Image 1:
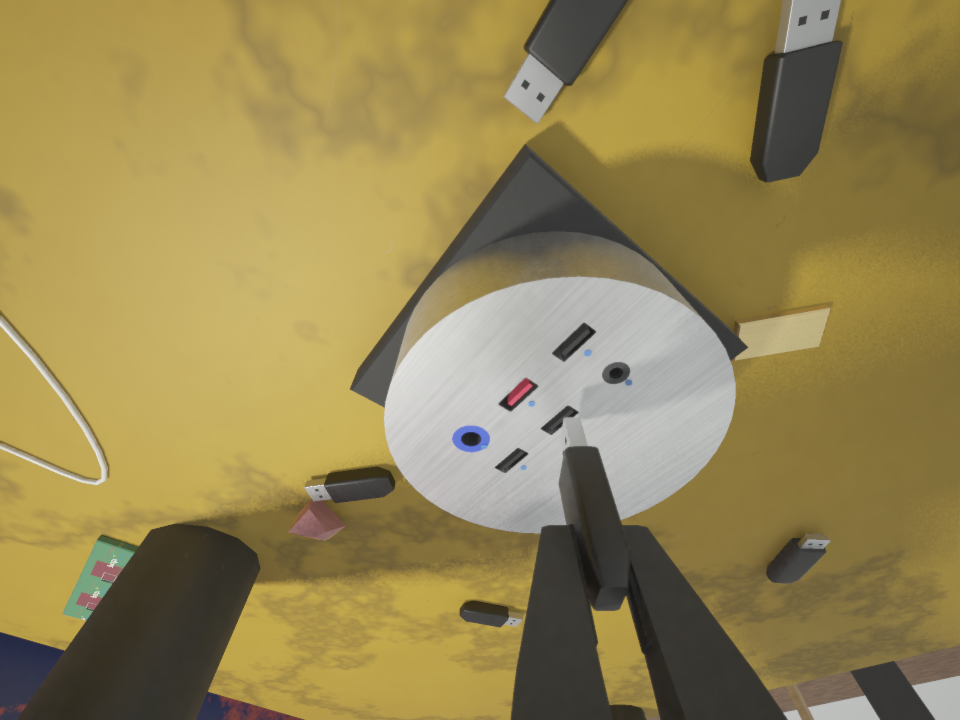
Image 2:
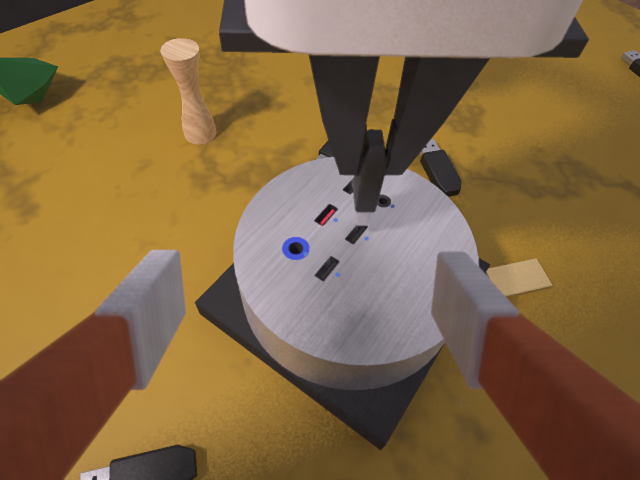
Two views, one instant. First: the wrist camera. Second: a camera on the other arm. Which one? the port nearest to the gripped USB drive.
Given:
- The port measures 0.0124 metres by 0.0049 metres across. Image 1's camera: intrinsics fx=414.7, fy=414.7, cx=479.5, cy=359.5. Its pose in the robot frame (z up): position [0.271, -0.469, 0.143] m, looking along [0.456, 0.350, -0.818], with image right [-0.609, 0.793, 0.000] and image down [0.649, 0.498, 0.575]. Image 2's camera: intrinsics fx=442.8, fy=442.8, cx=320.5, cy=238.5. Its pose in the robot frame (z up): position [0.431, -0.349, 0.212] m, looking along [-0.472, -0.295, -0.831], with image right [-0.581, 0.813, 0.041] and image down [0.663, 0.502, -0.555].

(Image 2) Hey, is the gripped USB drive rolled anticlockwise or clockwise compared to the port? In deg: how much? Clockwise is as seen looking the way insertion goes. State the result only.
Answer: 37.5 deg anticlockwise

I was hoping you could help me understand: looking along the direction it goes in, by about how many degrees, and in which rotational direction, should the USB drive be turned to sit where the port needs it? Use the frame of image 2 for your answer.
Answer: 37.5° clockwise

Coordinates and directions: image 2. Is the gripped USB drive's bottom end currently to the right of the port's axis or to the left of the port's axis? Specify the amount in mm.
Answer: 0.1 mm right

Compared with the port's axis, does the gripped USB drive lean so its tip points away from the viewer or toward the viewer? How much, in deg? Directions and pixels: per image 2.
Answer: 0.8 deg away

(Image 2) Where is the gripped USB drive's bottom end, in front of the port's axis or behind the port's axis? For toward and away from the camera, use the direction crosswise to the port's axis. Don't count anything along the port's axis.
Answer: behind

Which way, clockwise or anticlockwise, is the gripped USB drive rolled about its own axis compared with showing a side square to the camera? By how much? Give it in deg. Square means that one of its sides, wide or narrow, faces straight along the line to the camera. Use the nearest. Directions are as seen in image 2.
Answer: 14.2 deg anticlockwise
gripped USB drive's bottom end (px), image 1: (569, 432)
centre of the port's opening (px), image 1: (559, 420)
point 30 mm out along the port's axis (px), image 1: (578, 504)
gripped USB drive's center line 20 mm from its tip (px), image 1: (583, 491)
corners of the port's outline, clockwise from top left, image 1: (539, 428), (567, 404), (579, 412), (551, 435)
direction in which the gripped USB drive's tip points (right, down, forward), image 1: [-0.01, -0.59, 0.81]
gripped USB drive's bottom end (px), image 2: (360, 214)
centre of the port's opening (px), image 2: (356, 232)
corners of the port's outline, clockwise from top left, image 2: (359, 221), (368, 226), (353, 244), (344, 239)
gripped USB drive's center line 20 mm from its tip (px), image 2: (366, 185)
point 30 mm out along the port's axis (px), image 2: (364, 189)
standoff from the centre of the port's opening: 8.7 mm
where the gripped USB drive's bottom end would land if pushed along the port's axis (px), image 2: (358, 226)
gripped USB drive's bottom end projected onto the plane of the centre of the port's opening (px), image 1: (564, 411)
